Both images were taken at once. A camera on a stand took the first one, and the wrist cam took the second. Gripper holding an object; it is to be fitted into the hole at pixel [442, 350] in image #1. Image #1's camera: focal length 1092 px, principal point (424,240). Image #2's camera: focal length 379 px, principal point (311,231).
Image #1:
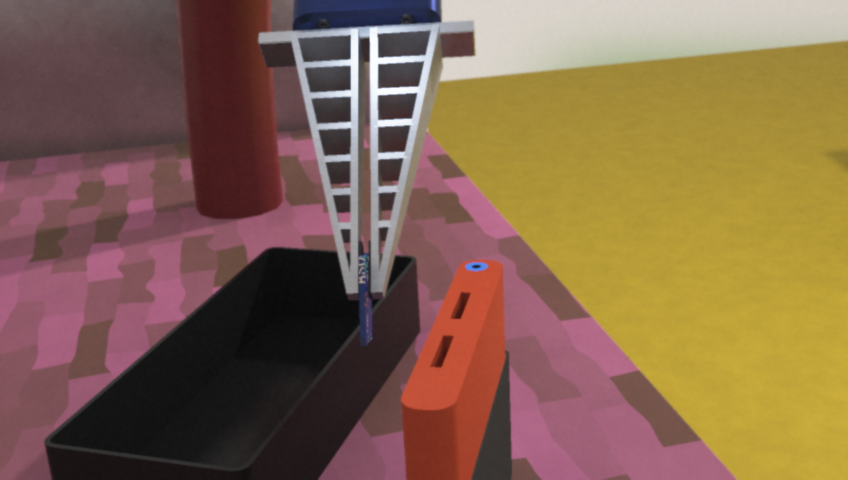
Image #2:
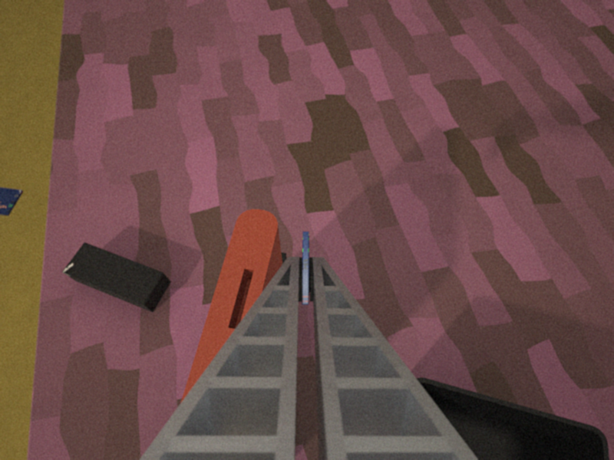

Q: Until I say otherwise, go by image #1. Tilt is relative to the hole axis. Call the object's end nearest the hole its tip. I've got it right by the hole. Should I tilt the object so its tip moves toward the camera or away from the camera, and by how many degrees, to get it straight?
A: Tip away from the camera, 20°
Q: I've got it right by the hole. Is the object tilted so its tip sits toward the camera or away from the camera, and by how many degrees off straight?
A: Tip toward the camera, 20°
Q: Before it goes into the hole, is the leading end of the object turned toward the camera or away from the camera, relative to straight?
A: toward
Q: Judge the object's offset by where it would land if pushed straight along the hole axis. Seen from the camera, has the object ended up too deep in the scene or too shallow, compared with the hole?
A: Too shallow
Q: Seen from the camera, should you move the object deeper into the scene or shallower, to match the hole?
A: Deeper
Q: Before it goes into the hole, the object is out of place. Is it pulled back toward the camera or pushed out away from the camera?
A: Pulled back
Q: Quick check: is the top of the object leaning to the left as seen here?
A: No.
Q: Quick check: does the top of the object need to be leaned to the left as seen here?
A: Yes.
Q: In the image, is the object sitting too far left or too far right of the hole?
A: Left
